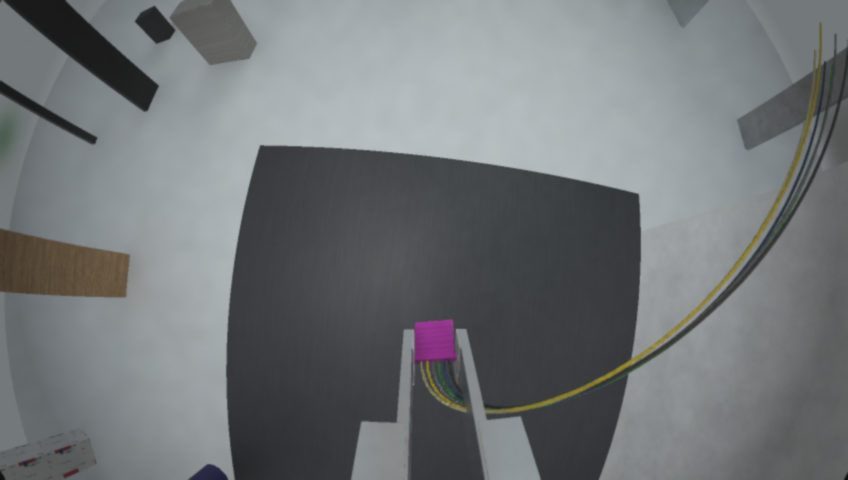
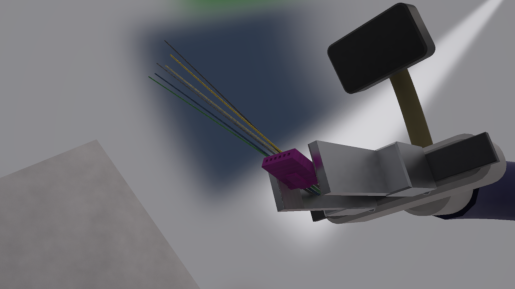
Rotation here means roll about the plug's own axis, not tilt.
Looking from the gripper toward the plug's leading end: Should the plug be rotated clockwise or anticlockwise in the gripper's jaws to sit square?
clockwise

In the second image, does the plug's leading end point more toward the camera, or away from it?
toward

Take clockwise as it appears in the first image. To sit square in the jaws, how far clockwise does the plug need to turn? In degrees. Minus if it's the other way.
9
